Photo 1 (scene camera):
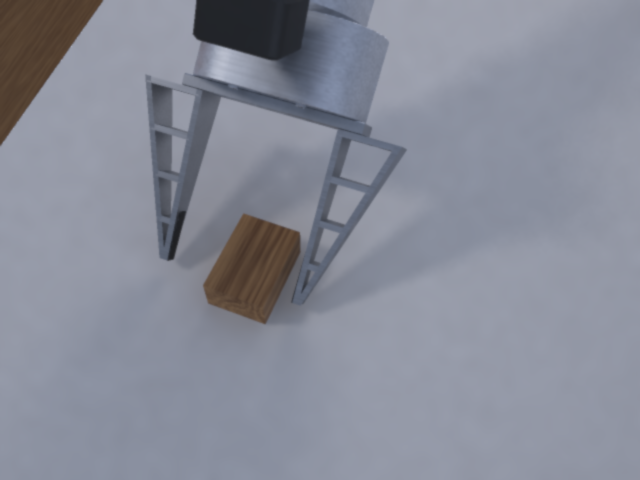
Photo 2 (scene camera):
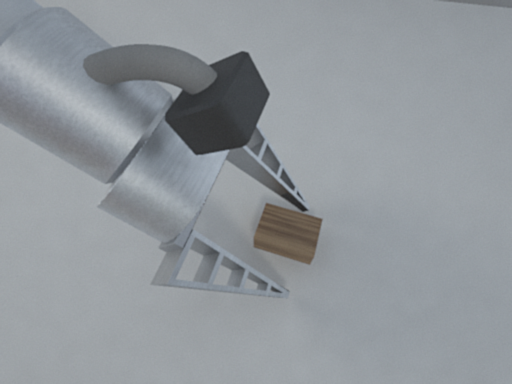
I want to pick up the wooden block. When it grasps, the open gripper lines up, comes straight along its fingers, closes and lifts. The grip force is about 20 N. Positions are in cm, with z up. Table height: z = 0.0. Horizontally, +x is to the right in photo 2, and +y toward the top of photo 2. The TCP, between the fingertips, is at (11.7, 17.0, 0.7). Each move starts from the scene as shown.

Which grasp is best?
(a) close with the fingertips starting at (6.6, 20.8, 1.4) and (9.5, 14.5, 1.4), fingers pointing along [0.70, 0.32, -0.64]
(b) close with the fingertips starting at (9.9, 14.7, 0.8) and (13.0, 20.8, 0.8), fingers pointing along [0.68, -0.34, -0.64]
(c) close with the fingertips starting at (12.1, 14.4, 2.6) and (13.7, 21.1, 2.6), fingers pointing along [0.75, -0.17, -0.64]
(b)

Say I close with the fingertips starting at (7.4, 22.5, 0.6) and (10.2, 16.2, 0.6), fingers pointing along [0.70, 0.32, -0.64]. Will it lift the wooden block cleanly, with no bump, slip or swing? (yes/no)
no

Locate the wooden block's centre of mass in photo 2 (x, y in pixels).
(287, 233)

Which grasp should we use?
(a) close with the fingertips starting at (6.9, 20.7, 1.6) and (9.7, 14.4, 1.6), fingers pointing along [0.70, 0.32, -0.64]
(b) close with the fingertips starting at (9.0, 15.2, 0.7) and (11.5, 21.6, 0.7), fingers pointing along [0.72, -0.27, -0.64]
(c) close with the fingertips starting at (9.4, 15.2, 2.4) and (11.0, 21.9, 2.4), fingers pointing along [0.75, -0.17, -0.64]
(b)

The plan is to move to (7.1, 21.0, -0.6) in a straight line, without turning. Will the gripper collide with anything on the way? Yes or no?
Yes

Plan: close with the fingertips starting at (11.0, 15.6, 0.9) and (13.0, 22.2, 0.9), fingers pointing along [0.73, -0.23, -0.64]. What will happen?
It's held firmly, and lifts cleanly.

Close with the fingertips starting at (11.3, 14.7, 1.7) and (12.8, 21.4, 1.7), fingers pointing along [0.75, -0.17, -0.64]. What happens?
It's held firmly, and lifts cleanly.

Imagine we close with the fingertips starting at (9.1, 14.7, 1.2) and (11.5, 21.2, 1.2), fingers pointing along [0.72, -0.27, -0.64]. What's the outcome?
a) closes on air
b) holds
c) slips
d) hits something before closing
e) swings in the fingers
b

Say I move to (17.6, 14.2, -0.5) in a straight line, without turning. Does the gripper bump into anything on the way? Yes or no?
Yes
